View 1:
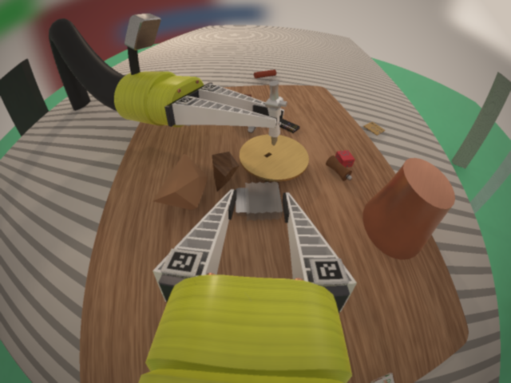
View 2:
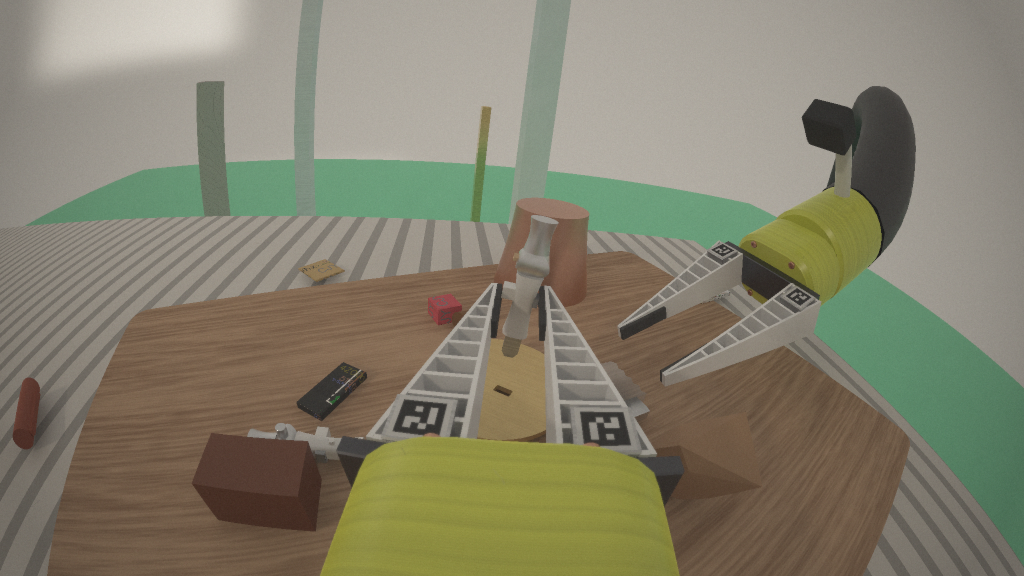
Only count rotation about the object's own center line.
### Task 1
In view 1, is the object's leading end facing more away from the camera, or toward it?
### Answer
away
